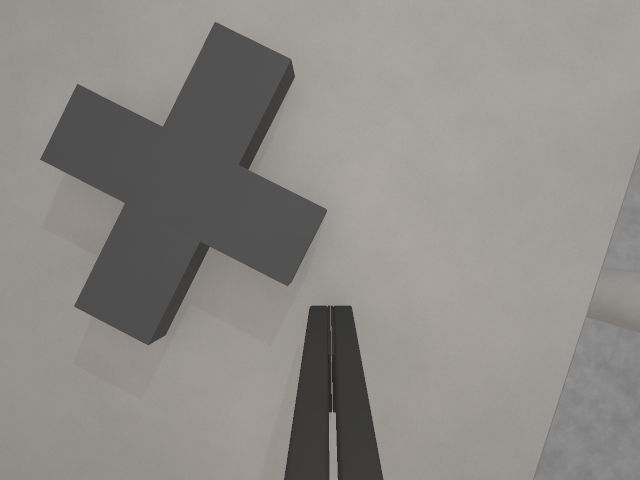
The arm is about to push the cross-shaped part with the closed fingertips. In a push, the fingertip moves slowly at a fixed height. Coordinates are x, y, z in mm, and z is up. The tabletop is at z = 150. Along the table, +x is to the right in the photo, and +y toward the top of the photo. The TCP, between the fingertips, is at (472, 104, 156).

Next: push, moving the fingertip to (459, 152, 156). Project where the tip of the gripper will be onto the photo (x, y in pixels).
(291, 190)

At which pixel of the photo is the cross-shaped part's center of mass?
(188, 186)

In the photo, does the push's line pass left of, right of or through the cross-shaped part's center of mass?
Right of it

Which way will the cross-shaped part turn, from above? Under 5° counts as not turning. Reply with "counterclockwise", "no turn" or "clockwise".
counterclockwise
